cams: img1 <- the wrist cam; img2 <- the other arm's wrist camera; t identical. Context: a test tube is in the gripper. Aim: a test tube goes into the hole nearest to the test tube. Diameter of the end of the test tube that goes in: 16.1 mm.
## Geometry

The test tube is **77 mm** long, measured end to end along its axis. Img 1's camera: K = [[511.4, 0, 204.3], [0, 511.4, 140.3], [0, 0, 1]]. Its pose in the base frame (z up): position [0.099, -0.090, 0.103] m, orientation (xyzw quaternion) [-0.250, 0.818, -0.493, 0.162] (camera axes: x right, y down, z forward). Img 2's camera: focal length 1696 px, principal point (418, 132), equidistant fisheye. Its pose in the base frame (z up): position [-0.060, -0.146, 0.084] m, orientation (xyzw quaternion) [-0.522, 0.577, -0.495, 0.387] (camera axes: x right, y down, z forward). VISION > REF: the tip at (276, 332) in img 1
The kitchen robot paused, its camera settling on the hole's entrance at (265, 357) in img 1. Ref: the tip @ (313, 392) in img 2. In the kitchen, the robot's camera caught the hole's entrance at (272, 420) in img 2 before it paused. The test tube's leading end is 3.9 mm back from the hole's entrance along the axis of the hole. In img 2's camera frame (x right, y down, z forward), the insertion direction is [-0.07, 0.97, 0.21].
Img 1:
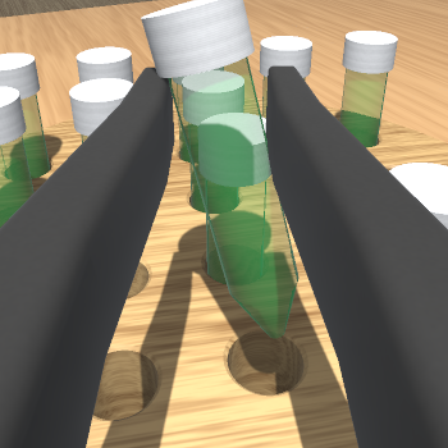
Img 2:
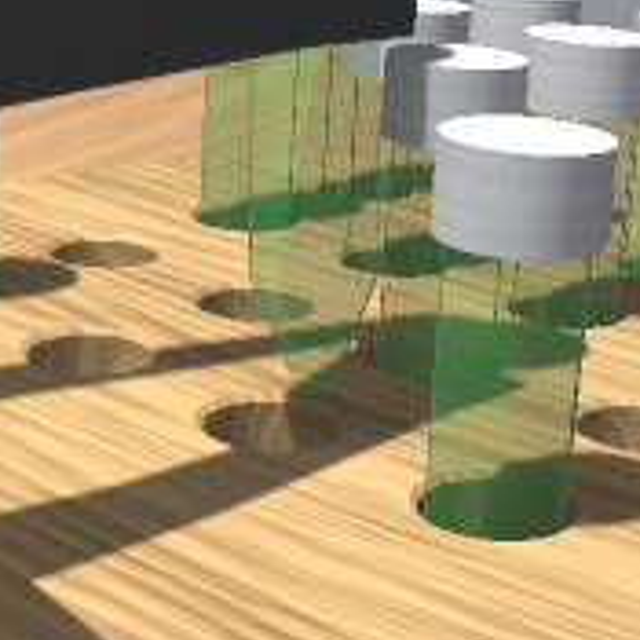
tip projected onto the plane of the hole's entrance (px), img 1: (275, 343)
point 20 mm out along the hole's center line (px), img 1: (268, 292)
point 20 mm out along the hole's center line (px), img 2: (280, 267)
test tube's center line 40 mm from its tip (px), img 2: (316, 69)
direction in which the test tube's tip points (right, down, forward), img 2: [-0.01, 1.00, -0.06]
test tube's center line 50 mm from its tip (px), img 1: (225, 135)

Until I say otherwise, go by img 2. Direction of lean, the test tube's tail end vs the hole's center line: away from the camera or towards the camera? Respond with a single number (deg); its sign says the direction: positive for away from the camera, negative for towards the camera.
16

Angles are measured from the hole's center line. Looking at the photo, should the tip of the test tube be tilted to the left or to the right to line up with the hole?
To the left.

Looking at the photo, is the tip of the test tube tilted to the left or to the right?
To the right.

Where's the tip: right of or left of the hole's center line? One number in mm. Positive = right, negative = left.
5

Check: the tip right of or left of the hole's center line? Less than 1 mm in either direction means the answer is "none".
right
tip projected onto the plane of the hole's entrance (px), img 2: (311, 421)
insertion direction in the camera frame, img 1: [0.02, 0.89, 0.46]

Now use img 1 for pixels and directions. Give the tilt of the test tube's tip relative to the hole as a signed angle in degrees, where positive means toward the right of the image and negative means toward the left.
+15°

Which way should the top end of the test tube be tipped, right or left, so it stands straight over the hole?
It should be tipped right.
